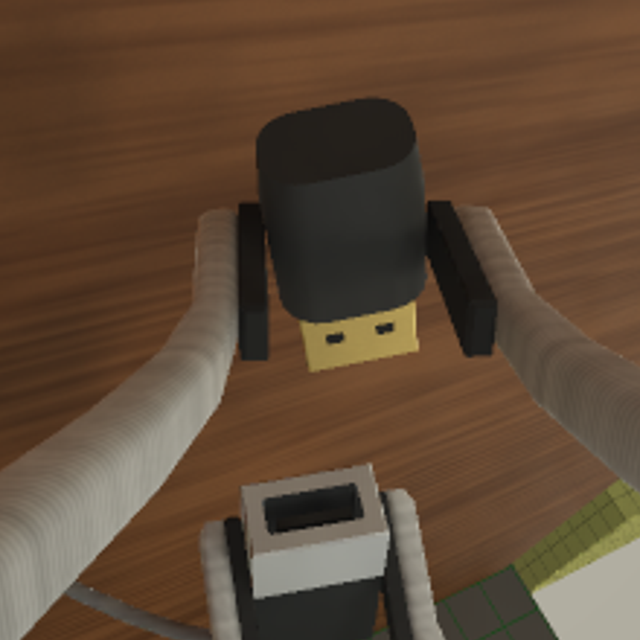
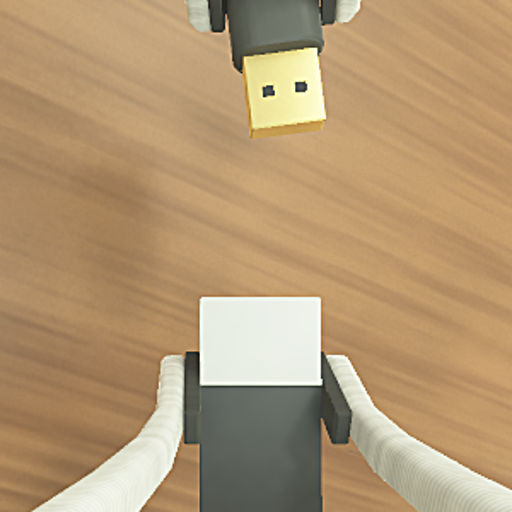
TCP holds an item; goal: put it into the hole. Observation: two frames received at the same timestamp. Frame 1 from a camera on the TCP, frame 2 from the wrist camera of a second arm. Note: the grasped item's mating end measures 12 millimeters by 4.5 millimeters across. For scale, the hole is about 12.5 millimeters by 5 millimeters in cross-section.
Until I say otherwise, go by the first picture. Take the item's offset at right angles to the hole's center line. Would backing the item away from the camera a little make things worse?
Yes
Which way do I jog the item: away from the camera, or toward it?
toward
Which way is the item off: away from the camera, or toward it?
away
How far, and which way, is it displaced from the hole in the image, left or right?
4 mm right
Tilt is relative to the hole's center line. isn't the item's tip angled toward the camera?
no
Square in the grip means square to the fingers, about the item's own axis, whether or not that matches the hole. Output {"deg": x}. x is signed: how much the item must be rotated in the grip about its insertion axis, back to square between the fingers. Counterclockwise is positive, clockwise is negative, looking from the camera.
{"deg": -7.0}
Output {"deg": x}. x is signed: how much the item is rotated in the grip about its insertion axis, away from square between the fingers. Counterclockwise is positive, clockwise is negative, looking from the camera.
{"deg": 7.0}
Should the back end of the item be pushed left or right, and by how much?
Right, 6.5°
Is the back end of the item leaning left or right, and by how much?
Left, 6.5°
